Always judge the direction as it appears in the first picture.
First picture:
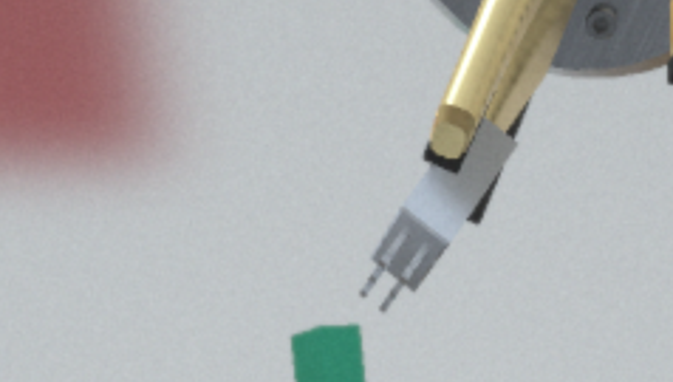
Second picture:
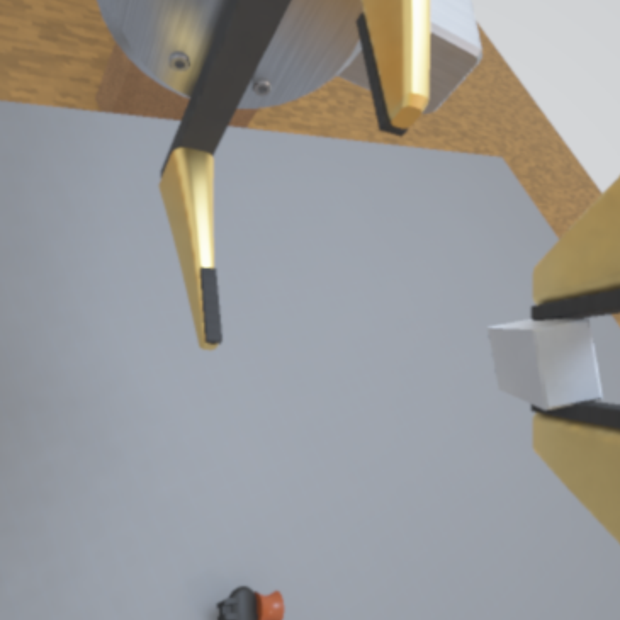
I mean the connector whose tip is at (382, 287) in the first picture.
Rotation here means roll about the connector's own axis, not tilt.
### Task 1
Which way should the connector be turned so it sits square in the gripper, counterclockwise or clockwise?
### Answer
Counterclockwise
